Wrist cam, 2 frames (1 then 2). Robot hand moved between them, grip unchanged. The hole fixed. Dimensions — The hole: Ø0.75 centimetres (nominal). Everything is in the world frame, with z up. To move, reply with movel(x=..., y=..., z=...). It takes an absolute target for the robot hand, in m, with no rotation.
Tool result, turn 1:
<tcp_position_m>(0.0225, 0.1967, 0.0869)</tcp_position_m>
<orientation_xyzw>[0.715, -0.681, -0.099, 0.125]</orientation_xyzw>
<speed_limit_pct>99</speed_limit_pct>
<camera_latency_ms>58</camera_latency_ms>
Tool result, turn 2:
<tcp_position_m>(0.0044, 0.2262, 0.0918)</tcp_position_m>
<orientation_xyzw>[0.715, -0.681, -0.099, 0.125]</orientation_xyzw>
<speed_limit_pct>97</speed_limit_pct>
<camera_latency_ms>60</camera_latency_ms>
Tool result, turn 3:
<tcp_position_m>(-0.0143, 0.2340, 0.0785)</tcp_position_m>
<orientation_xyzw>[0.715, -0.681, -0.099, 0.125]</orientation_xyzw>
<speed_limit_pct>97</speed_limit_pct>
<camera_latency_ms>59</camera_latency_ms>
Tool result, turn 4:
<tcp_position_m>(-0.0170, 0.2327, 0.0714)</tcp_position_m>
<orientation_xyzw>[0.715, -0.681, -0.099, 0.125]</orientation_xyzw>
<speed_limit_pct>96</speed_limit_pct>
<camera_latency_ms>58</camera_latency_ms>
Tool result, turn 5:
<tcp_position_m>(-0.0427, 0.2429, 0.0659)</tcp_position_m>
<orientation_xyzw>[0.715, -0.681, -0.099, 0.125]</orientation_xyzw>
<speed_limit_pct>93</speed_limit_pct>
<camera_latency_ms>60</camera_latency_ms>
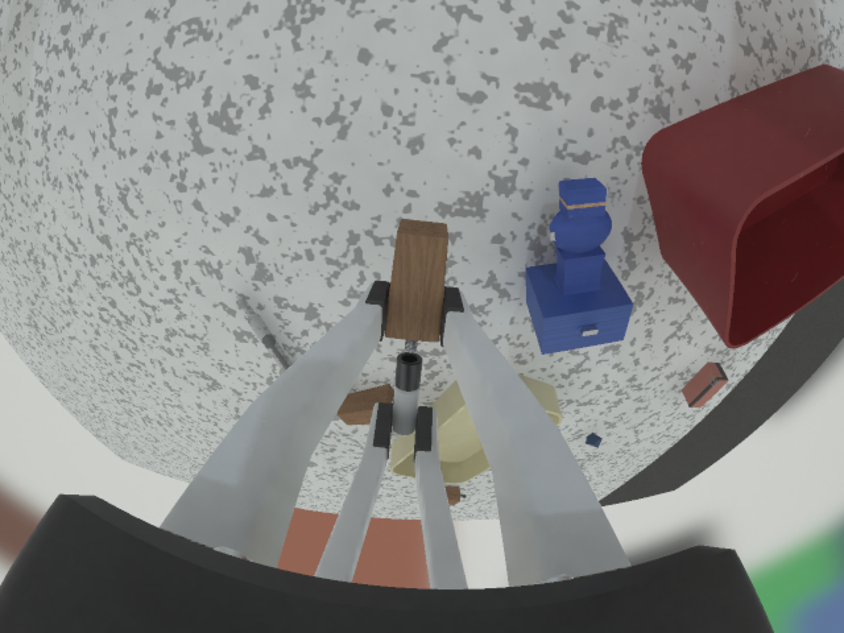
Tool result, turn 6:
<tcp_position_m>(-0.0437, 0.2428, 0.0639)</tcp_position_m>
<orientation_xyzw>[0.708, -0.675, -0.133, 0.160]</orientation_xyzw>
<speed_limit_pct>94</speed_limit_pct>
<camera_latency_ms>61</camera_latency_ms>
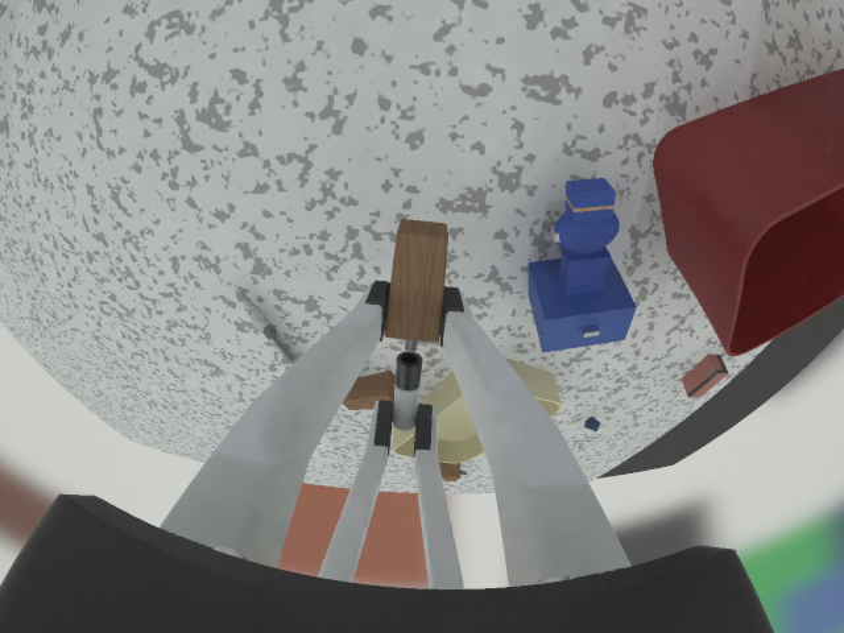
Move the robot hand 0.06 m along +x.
movel(x=0.0163, y=0.2428, z=0.0639)
